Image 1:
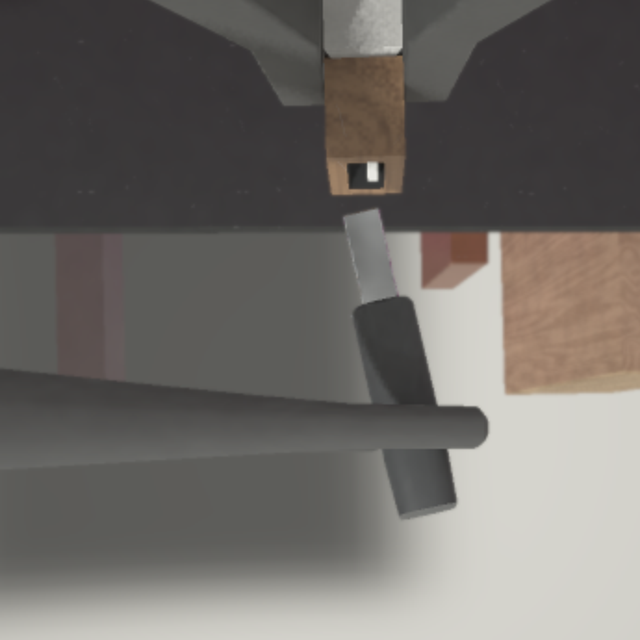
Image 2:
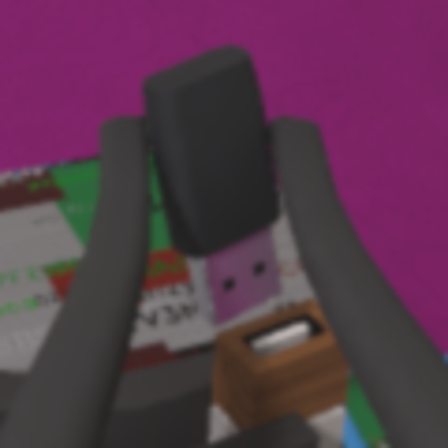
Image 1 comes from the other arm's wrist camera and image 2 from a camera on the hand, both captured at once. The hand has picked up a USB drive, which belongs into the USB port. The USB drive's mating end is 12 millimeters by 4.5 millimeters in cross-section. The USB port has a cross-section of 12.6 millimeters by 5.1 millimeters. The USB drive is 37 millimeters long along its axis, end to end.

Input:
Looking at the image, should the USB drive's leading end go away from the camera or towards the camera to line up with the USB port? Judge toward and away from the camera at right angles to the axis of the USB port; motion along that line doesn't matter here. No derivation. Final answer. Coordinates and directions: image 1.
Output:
Away
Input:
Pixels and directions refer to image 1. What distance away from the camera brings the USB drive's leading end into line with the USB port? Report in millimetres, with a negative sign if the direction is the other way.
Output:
8.7
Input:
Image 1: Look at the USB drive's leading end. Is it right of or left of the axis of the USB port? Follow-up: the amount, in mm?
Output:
0.5 mm left
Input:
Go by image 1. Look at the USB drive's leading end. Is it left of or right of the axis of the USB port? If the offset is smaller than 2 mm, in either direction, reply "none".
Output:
none
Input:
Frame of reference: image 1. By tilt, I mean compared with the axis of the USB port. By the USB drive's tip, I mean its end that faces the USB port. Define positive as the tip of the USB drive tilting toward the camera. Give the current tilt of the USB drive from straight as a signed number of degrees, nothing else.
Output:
-7
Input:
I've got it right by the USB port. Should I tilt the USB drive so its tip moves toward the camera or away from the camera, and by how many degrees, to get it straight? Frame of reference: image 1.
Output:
Tip toward the camera, 7°
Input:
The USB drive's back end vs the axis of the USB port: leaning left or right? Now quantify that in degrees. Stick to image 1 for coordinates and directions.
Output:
11 deg right
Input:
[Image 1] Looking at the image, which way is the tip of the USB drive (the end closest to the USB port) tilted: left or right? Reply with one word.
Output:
left
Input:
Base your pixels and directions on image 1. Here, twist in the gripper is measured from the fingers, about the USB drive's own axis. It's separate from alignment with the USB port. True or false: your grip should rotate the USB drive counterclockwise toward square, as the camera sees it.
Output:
False
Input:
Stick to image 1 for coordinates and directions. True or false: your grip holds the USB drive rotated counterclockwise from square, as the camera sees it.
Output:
True
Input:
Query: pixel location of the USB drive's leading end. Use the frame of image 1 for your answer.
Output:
(363, 227)
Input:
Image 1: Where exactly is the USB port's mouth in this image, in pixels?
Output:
(366, 176)
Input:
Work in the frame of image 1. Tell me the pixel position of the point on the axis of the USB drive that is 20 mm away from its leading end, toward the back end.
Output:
(397, 376)
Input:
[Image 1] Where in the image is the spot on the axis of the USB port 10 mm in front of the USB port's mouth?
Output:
(367, 248)
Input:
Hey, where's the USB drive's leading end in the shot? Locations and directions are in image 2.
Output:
(241, 304)
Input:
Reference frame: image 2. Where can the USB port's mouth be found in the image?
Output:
(284, 334)
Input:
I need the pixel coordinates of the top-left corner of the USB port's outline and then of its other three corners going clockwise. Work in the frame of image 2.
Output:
(239, 337), (308, 312), (329, 331), (259, 358)
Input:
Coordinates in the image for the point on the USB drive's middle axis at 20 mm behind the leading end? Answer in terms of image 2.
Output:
(217, 181)
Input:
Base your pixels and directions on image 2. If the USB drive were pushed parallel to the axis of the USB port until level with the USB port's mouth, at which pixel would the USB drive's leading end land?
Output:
(237, 355)
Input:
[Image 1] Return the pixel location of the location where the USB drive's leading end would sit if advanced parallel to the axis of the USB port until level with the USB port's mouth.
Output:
(361, 157)
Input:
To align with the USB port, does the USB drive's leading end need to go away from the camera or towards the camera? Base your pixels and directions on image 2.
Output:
Away
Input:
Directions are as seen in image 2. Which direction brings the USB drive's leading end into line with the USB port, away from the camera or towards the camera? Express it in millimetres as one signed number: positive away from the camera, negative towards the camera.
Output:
5.8
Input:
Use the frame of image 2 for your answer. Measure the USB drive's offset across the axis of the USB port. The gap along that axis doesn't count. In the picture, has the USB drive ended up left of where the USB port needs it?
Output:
Yes
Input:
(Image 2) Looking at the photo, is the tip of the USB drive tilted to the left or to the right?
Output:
To the right.
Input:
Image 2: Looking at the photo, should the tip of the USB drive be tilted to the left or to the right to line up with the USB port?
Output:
To the left.
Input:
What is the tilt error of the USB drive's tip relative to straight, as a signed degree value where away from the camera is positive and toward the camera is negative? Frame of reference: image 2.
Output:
-4°
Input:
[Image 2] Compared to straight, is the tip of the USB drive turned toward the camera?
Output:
Yes
